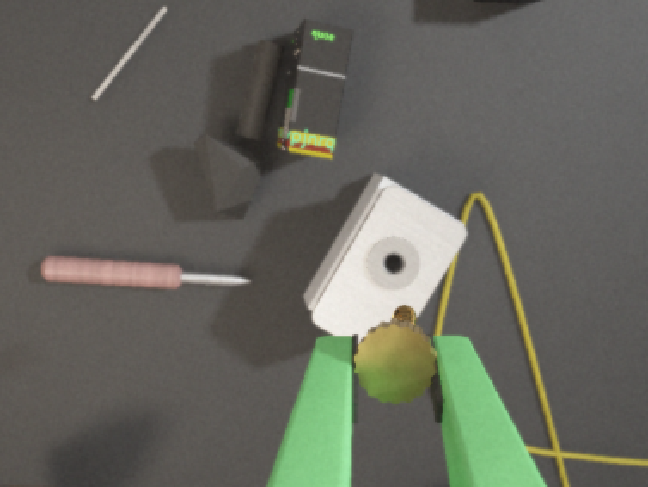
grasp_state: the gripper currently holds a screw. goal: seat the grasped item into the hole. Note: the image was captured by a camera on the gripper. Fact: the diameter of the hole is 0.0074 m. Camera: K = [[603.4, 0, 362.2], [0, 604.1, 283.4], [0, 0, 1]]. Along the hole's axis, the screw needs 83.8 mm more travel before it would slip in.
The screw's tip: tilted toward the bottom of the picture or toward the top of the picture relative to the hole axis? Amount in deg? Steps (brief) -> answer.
Tip at (404, 316)
30 mm back along its center line: (398, 347)
If it were straight, that would be at (415, 347)
The difference has a component of 0.2 px toward the bottom of the picture
At about 5.02 px/mm, that's 0.2 / 5.02 = 0.0 mm
Its tail end leans asin(0.0 / 30) = 0° that way
Answer: 0°

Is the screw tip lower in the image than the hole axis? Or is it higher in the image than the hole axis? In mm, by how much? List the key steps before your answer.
Tip at (404, 316), hole at (393, 263)
Gap along the axis ≈ 83.8 mm
Pushed straight in, it lands at (389, 272)
Its miss has a component of 8.2 px toward the bottom of the picture
Scale that way ≈ 2.61 px/mm
Offset = 8.2 / 2.61 = 3.1 mm
Answer: Lower, 3.1 mm

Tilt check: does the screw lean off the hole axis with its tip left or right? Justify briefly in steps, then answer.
Tip at (404, 316)
30 mm back along its center line: (398, 347)
If it were straight, that would be at (415, 347)
The difference has a component of 16.9 px left
At about 5.15 px/mm, that's 16.9 / 5.15 = 3.3 mm
Its tail end leans asin(3.3 / 30) = 6° that way, so its tip points right
Answer: Right

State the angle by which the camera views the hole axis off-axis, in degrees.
7°

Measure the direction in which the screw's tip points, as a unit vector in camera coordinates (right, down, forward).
[0.11, -0.15, 0.98]
